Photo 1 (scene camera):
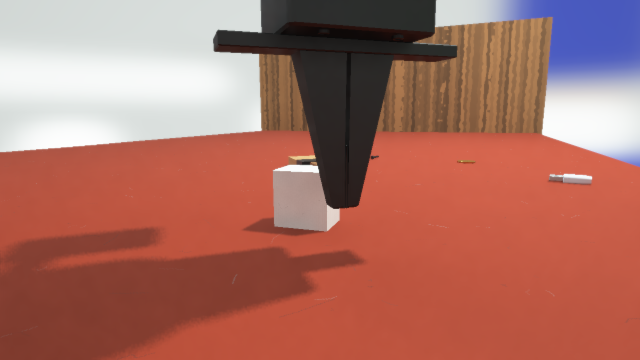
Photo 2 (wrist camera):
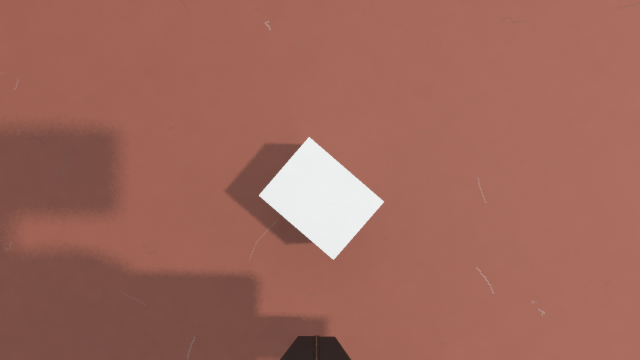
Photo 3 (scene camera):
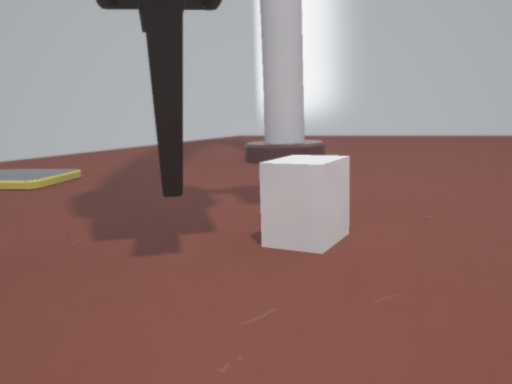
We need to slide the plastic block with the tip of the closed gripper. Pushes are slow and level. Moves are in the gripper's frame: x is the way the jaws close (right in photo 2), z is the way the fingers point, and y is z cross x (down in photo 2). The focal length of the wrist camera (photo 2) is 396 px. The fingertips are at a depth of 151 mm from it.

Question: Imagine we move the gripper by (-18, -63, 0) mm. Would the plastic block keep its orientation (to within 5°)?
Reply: No.

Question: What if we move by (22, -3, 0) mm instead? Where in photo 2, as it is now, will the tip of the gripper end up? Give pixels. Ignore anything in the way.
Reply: (374, 338)

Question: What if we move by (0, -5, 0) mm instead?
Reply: (316, 331)

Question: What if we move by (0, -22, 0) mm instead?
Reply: (317, 289)

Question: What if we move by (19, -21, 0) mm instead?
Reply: (367, 292)

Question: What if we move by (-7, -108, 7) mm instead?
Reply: (305, 64)
